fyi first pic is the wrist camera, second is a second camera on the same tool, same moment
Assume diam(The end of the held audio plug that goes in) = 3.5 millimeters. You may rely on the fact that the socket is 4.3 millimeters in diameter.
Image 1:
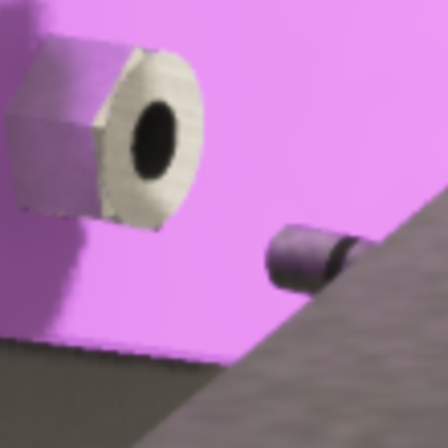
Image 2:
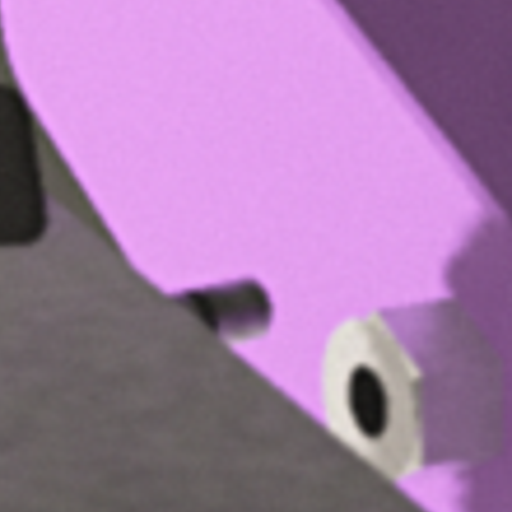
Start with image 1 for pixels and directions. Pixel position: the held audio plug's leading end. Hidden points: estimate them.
(279, 254)
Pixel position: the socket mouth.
(154, 140)
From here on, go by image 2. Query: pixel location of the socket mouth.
(368, 401)
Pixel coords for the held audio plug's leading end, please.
(260, 306)
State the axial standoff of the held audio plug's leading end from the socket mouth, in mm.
6.1 mm
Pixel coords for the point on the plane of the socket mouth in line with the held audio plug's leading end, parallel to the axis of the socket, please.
(355, 290)
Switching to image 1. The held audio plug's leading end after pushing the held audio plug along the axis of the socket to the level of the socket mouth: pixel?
(179, 238)
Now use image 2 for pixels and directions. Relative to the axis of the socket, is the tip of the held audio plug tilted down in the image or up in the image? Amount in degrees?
up, 3°
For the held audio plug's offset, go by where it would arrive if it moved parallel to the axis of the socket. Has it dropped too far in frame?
No
